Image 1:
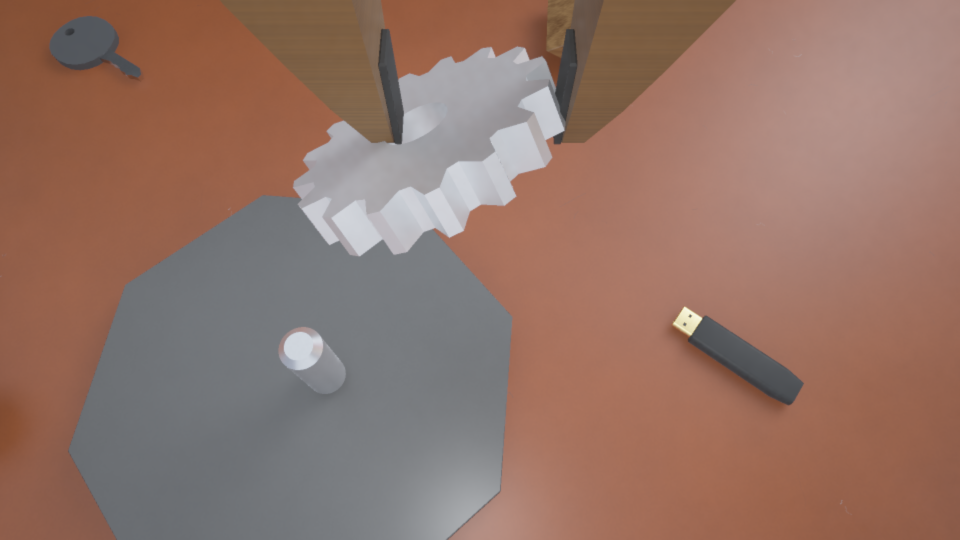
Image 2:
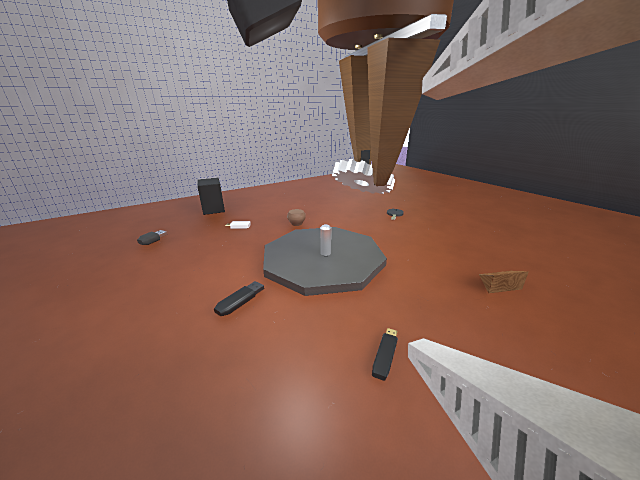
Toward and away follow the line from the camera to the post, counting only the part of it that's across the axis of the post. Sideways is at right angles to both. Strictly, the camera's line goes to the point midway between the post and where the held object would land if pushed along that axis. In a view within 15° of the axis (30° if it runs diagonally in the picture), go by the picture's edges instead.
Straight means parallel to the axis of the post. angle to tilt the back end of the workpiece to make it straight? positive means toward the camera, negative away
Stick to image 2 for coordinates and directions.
+31.1°

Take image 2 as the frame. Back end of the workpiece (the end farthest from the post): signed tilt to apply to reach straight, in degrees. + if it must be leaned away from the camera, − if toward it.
-31.1°

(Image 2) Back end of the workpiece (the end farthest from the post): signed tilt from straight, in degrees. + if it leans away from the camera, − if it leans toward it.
31.1°

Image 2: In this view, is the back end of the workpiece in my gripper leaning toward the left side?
No

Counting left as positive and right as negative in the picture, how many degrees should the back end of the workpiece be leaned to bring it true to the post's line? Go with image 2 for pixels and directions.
14.8°

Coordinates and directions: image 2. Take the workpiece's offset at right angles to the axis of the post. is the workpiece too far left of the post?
no

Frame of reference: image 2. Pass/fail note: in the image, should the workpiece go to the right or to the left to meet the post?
To the left

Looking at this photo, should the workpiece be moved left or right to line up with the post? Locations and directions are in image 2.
It should be moved left.

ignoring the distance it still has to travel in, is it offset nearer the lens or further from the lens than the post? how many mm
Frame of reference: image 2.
nearer the lens, 29.7 mm

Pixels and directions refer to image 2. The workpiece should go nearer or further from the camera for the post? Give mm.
Further, 29.7 mm.

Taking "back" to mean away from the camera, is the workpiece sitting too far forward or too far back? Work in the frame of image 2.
too far forward
